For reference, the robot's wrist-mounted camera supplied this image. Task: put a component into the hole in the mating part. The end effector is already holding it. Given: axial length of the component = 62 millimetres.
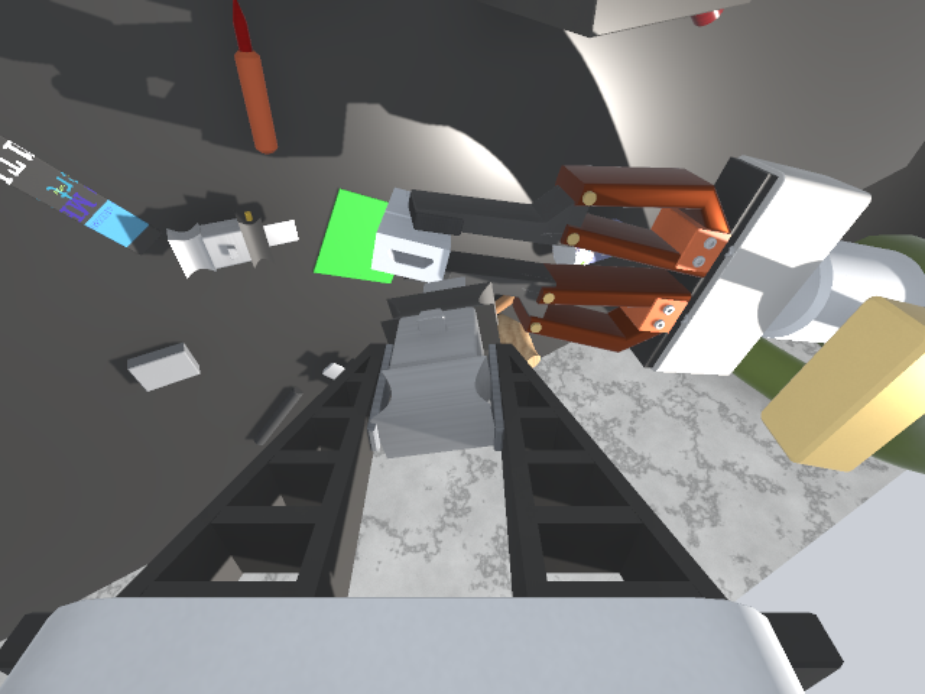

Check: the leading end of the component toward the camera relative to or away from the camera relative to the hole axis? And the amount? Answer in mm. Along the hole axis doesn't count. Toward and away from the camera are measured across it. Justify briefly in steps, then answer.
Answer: Tip at (445, 283), hole at (410, 259)
Gap along the axis ≈ 9.7 mm
Pushed straight in, it lands at (446, 268)
Its miss has a component of 3.2 px away from the camera
Scale that way ≈ 2.74 px/mm
Offset = 3.2 / 2.74 = 1.2 mm
=> away, 1.2 mm
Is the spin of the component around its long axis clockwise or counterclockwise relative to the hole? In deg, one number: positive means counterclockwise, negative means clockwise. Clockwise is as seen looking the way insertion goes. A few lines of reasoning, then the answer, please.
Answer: Across its tip, its midline runs from (426, 286) to (464, 279)
Matched to the hole, that would run from (426, 278) to (464, 287)
So it's rolled about 26° counterclockwise
=> +26
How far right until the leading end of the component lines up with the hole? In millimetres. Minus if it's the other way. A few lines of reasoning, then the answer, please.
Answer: Tip at (445, 283), hole at (410, 259)
Gap along the axis ≈ 9.7 mm
Pushed straight in, it lands at (446, 268)
Its miss has a component of 37.1 px right
Scale that way ≈ 3.04 px/mm
Offset = 37.1 / 3.04 = 12.2 mm
=> -12.2
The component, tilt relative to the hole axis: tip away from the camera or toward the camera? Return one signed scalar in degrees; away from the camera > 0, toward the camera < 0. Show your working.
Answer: Tip at (445, 283)
50 mm back along its center line: (438, 392)
If it were straight, that would be at (438, 392)
The difference has a component of 0.0 px toward the camera
At about 3.29 px/mm, that's 0.0 / 3.29 = 0.0 mm
Its tail end leans asin(0.0 / 50) = 0° that way
=> 0
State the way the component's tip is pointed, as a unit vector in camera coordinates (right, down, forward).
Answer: [0.00, -0.61, 0.80]
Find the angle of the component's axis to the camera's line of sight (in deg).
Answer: 29°
